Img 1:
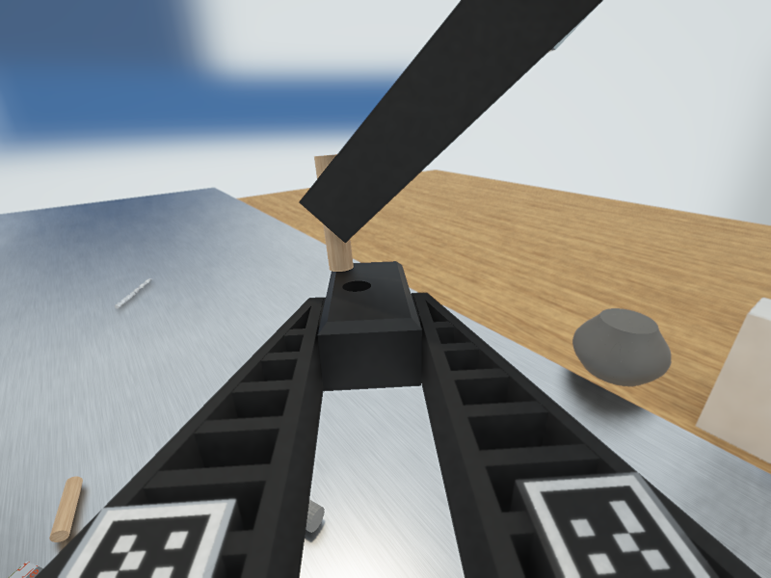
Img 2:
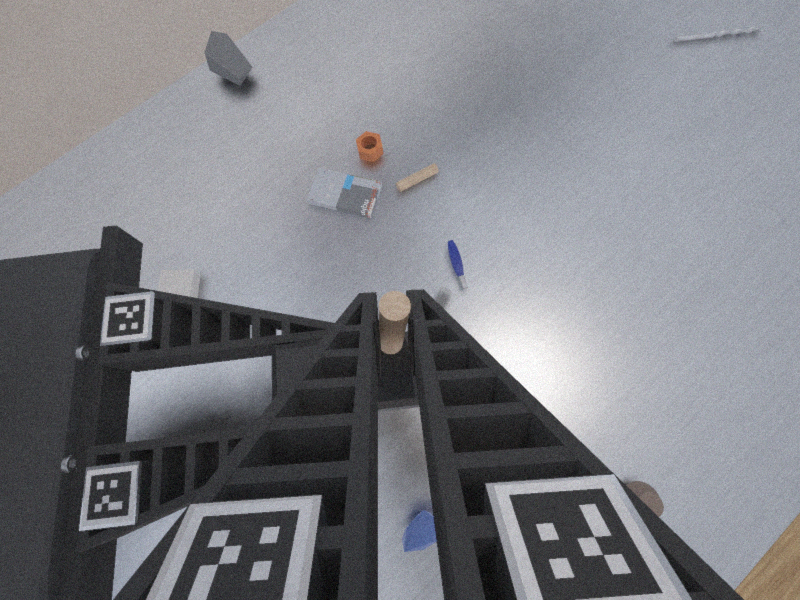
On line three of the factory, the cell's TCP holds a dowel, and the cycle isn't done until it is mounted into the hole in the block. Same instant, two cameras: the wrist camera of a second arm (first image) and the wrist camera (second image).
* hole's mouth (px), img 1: (356, 286)
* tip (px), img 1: (341, 267)
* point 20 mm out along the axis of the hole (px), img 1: (352, 215)
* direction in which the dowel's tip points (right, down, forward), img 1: [0.08, 0.93, 0.35]
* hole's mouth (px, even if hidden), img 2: (344, 363)
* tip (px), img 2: (390, 342)
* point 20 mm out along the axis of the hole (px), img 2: (336, 351)
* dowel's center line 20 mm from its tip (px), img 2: (392, 323)
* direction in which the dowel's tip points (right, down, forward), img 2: [-0.04, 0.36, 0.93]
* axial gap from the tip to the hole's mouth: 0 mm
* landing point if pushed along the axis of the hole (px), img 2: (390, 342)
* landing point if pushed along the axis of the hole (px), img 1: (341, 269)

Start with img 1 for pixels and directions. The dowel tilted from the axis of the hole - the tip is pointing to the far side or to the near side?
near side

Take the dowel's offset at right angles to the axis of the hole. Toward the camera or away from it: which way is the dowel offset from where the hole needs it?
Away

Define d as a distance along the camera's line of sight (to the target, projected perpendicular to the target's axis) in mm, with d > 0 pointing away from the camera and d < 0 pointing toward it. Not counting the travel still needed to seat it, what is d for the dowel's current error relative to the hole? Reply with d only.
15

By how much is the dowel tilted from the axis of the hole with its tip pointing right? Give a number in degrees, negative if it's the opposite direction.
3

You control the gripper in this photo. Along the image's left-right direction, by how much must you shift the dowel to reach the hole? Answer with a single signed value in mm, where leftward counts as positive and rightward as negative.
-4 mm

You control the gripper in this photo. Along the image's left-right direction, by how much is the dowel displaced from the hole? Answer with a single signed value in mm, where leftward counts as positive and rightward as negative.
+4 mm
